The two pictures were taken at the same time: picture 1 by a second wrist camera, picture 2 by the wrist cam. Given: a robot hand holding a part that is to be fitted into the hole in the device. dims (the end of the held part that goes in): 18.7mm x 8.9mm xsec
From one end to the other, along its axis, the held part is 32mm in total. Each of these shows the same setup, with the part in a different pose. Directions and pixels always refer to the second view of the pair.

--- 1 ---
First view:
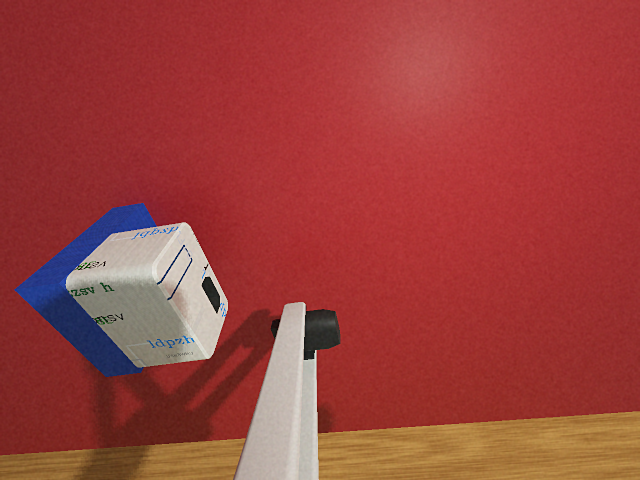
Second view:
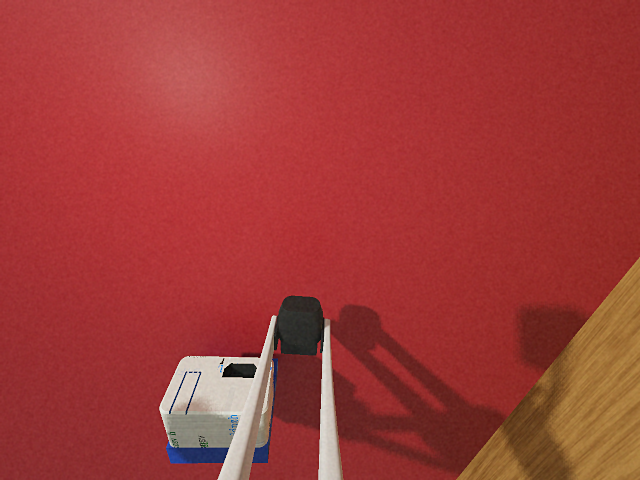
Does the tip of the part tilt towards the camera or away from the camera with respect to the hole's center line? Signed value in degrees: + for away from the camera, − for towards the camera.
+1.8
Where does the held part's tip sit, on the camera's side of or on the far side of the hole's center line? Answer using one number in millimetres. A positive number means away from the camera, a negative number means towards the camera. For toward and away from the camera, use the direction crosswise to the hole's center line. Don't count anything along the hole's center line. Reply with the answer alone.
-6.1
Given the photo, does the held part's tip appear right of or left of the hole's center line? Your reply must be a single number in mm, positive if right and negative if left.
+31.7
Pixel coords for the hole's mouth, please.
(240, 370)

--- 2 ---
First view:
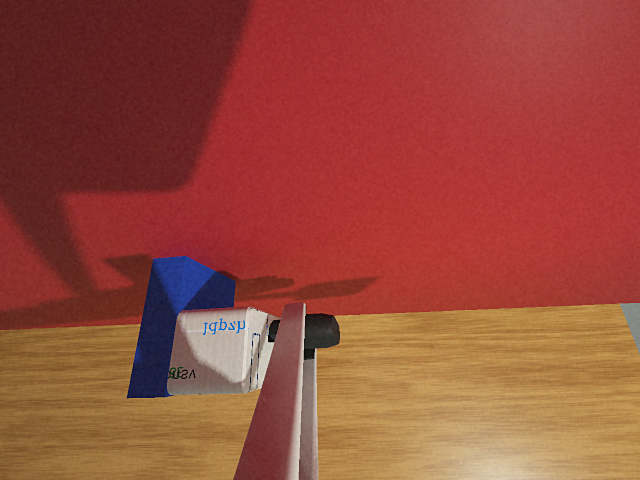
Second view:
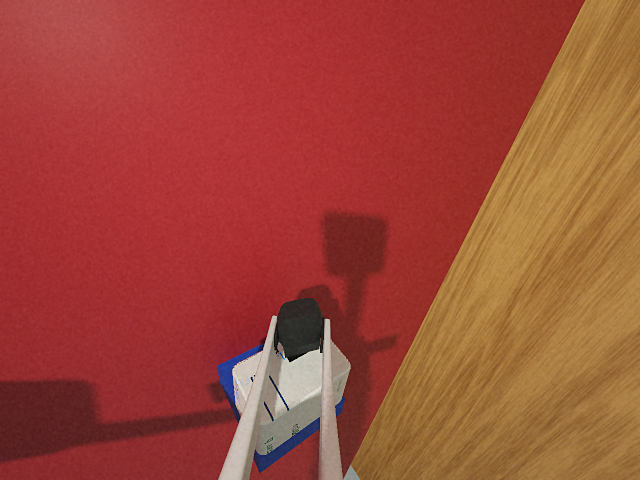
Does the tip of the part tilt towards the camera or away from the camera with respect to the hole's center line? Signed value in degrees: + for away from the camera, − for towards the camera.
+3.7
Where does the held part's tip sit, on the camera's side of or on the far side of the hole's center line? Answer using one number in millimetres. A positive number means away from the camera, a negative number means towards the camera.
-0.1
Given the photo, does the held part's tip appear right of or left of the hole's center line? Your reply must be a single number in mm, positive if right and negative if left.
0.0
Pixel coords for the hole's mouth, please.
(300, 347)
